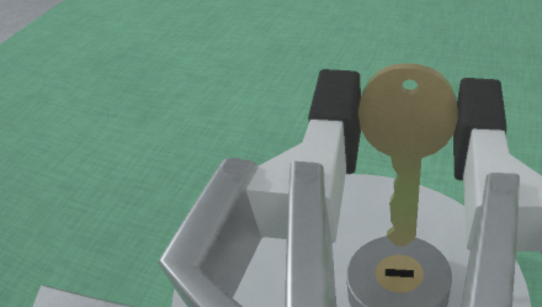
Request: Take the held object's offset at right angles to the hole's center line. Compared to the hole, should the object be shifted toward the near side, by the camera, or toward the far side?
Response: Toward the near side, 2.9 mm.

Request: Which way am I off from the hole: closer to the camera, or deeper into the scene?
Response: Deeper into the scene.

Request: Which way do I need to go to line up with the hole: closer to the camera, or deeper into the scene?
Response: Closer to the camera.

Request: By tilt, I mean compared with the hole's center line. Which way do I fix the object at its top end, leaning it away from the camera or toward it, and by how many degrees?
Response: Toward the camera, 11.4°

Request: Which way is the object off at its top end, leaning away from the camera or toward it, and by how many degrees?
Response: Away from the camera, 11.4°

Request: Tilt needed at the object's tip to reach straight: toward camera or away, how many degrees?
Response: Away, 11.4°
